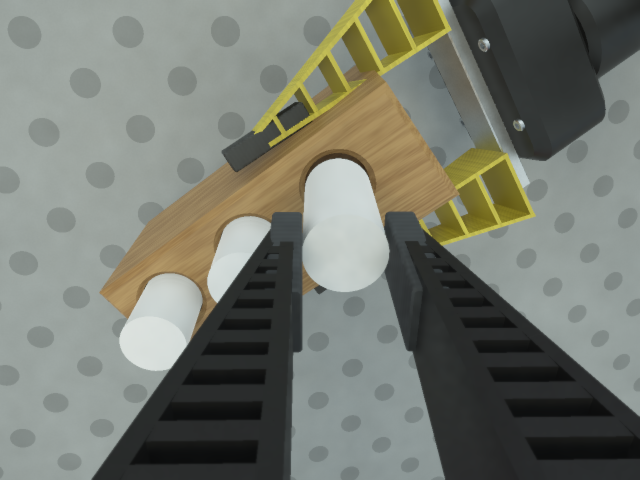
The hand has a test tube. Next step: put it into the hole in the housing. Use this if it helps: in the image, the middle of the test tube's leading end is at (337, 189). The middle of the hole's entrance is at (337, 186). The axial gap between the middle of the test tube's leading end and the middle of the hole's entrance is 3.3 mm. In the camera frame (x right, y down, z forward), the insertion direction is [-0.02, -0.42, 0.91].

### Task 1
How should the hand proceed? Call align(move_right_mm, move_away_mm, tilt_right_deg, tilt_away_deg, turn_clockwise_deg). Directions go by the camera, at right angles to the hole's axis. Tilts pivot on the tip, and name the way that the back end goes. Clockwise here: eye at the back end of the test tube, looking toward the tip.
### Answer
align(0.1, 0.2, 1, 0, 0)
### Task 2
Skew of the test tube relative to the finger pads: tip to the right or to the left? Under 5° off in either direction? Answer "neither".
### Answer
neither
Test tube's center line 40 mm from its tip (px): (343, 240)
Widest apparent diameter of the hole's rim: 66 px
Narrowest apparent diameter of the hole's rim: 62 px
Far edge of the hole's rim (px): (343, 216)
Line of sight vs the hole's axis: 20°
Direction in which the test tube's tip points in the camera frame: [0.01, -0.43, 0.90]
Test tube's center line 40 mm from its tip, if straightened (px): (346, 239)
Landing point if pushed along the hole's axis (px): (337, 186)
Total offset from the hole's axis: 0 mm
